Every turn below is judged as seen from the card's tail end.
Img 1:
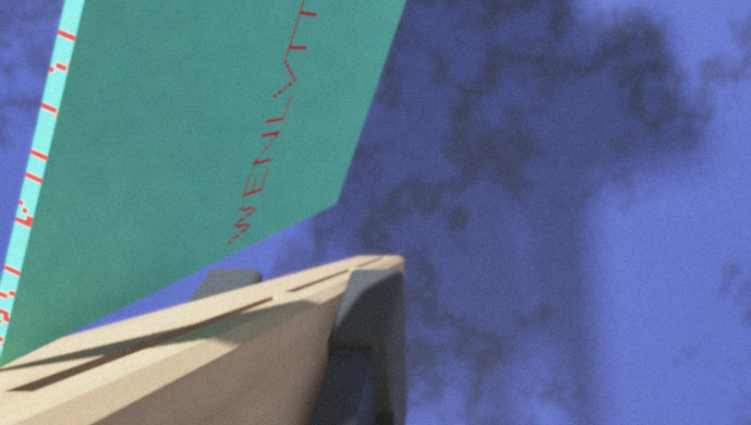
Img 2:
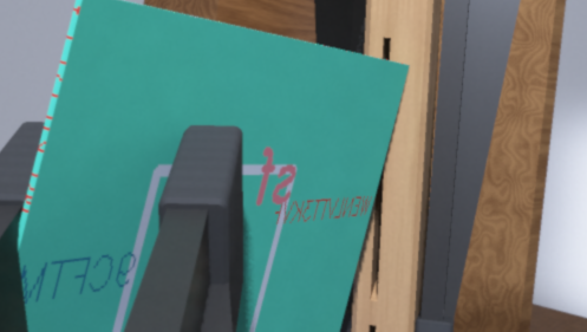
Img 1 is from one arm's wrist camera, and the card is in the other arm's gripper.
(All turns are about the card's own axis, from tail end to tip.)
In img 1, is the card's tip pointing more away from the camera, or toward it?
Away
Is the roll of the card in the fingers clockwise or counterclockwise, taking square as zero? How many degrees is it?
16 degrees clockwise
